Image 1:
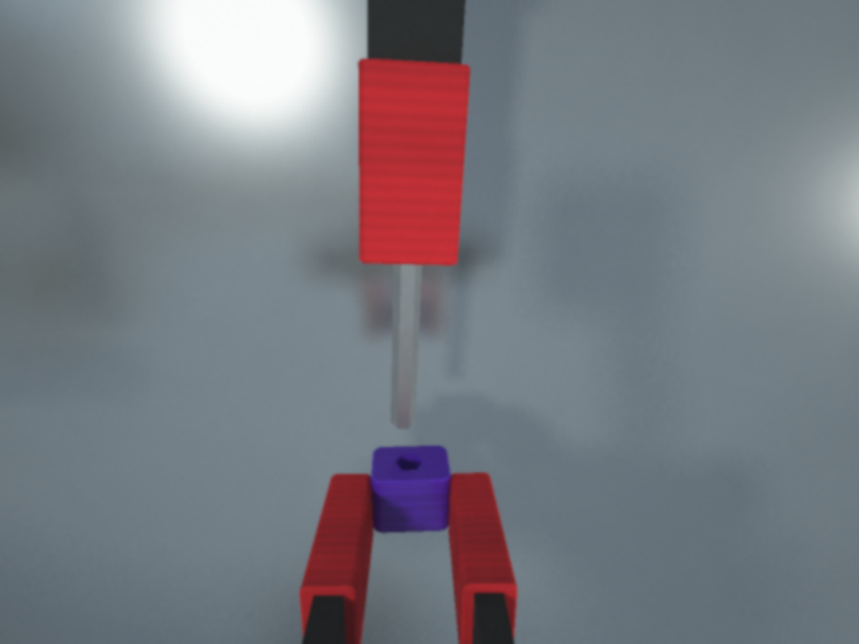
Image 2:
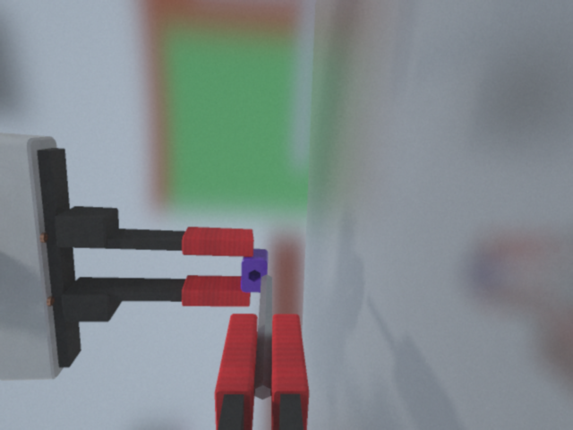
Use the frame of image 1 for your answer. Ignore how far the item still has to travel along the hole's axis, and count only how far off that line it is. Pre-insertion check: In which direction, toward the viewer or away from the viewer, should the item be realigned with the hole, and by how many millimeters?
Toward the viewer, 6.6 mm
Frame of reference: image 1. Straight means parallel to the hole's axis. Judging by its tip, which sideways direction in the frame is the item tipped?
Left
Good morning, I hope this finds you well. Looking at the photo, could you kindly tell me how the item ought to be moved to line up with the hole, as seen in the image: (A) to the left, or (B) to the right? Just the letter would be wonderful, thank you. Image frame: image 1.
B
